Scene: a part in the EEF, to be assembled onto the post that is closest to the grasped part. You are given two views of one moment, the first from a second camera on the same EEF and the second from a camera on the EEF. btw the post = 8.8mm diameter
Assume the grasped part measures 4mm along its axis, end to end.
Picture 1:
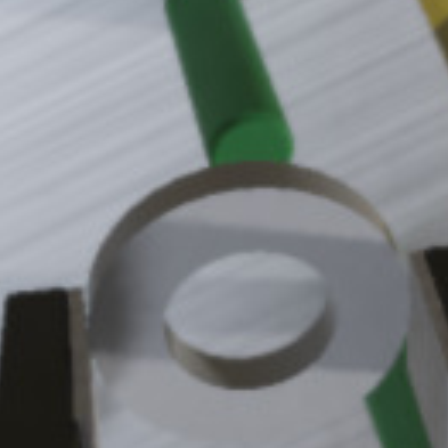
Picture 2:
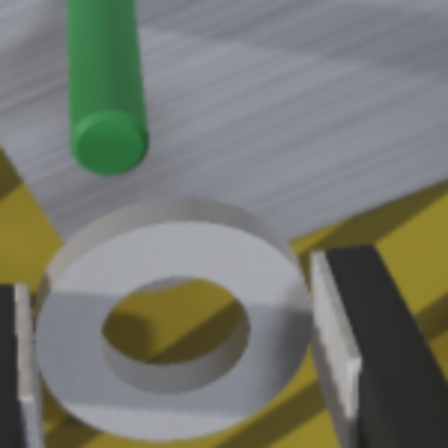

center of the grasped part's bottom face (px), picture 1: [245, 291]
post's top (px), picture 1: [252, 154]
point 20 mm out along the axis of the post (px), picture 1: [290, 268]
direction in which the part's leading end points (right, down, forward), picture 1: [-0.13, -0.55, 0.83]
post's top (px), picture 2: [110, 147]
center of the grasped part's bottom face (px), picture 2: [170, 308]
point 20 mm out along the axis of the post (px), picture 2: [117, 261]
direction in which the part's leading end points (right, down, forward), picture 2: [-0.13, -0.55, 0.83]
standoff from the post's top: 25 mm
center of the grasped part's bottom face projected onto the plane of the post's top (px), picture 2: [154, 159]
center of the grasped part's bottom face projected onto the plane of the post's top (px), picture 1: [202, 142]

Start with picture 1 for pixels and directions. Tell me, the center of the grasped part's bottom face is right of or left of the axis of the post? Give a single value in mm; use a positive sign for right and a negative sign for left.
-4

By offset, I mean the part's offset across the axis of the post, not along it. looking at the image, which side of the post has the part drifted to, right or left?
left

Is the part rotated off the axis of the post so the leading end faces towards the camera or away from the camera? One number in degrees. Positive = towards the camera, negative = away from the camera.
2

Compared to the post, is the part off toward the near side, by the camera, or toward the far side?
Toward the near side, 3 mm.
